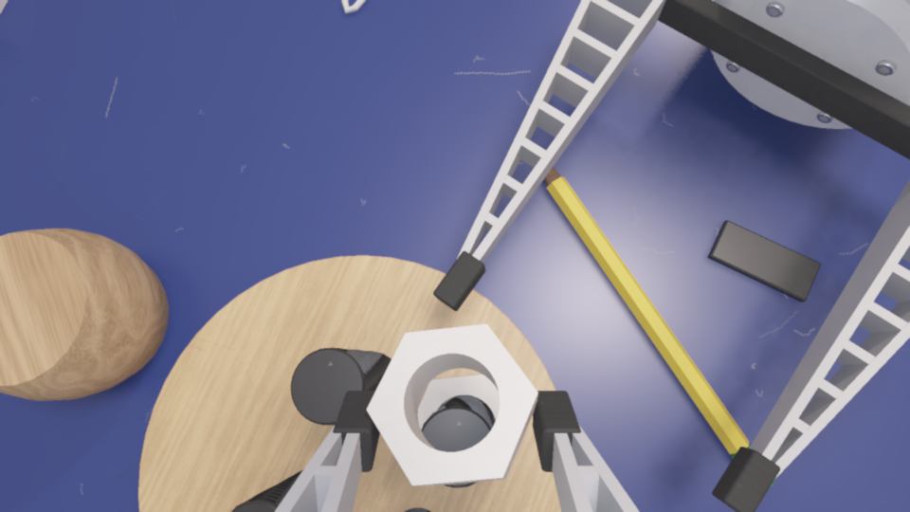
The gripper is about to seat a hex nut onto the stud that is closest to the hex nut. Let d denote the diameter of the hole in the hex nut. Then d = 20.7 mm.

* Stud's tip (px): (456, 446)
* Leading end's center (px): (460, 411)
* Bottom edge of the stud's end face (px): (456, 485)
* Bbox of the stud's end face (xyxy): [419, 408, 493, 485]
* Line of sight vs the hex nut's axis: 10 deg
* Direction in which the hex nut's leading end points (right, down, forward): [0.12, 0.38, 0.92]
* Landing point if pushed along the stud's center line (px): (461, 409)
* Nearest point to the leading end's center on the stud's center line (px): (455, 449)

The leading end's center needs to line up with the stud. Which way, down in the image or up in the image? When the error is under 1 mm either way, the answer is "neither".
Down

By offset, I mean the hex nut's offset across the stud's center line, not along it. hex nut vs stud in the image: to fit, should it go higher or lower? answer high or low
low

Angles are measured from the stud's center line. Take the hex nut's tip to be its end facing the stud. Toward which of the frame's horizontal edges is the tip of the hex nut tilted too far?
Toward the bottom edge

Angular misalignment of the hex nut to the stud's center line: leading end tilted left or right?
Right

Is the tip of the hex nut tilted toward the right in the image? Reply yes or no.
yes
